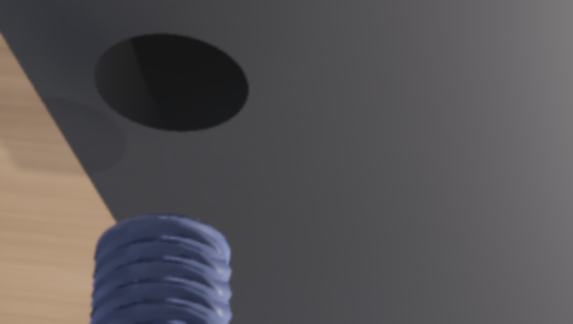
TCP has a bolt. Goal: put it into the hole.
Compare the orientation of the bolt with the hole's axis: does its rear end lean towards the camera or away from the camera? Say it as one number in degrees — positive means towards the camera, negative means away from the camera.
1

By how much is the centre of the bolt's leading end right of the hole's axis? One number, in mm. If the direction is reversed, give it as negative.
1.3

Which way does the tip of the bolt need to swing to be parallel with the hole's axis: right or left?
right

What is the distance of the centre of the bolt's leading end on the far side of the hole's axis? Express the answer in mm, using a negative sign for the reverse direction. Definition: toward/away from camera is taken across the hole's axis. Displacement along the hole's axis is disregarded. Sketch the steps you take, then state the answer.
Tip at (162, 248), hole at (171, 84)
Gap along the axis ≈ 10.0 mm
Pushed straight in, it lands at (175, 153)
Its miss has a component of 67.9 px away from the camera
Scale that way ≈ 6.85 px/mm
Offset = 67.9 / 6.85 = 9.9 mm
Answer: 9.9

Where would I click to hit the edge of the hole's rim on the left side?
(94, 73)

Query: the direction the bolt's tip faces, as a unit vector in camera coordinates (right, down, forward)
[0.00, -0.70, 0.71]

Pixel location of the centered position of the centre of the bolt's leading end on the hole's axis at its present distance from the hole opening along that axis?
(156, 180)
